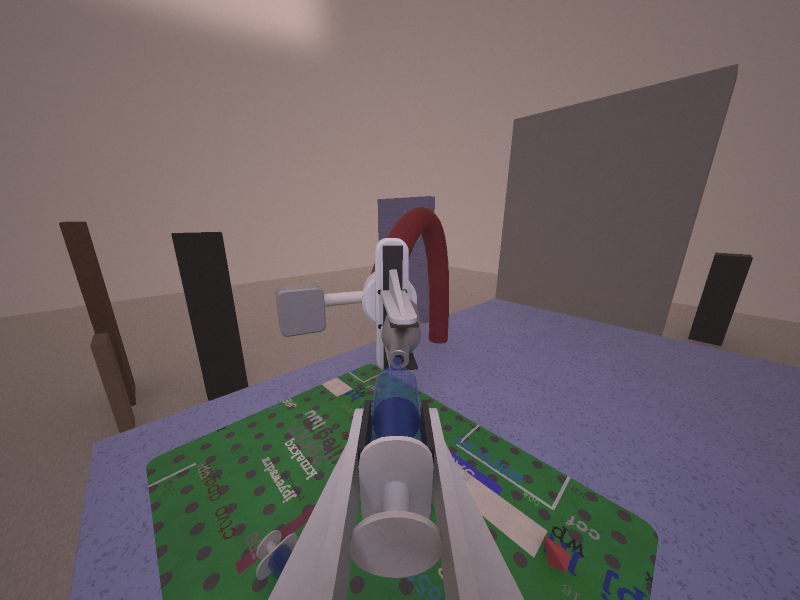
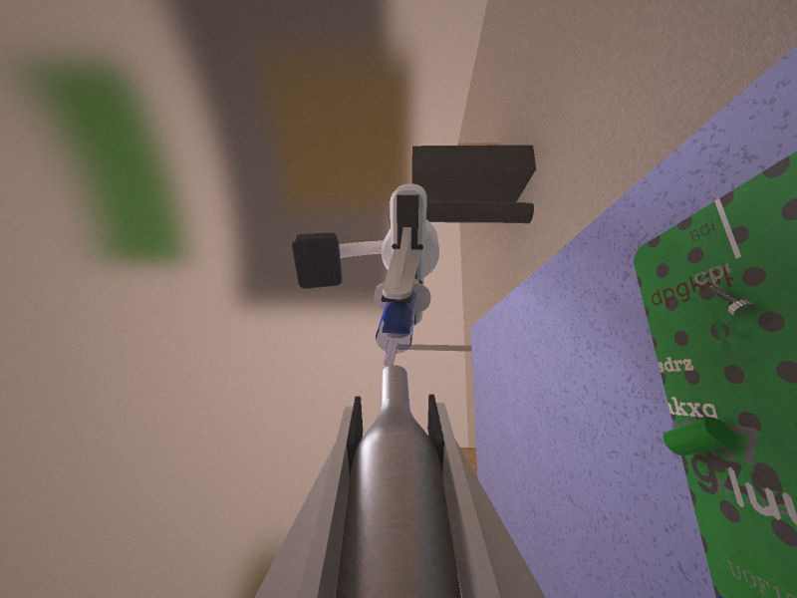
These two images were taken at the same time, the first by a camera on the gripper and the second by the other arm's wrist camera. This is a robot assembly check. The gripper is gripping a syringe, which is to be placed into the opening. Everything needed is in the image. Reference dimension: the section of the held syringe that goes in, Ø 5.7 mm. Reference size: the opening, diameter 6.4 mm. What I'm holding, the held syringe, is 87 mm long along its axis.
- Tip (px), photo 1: (396, 360)
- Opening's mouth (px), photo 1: (398, 360)
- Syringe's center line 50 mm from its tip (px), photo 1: (396, 432)
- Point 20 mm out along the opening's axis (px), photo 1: (397, 377)
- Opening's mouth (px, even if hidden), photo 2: (394, 374)
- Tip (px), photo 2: (388, 363)
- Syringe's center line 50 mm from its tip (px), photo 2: (399, 312)
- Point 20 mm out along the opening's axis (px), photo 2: (393, 346)
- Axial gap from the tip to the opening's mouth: 6.1 mm
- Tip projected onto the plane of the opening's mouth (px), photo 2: (388, 372)
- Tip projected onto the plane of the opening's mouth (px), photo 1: (396, 355)
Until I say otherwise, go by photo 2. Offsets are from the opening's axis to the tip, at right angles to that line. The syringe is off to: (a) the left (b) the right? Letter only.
a
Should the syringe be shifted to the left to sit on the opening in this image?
No
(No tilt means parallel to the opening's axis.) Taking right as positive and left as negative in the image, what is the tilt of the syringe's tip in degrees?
-7.3°
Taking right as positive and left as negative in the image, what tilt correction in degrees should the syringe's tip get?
7.3°
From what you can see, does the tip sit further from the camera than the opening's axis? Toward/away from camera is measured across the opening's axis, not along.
No
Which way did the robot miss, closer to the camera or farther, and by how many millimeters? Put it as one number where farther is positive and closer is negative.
-1.1 mm
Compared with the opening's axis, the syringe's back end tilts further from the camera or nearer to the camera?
Further
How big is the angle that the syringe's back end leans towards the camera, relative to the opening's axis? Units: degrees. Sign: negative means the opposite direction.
-2.7
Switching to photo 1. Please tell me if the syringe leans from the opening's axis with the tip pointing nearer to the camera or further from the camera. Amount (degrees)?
Nearer, 7.0°
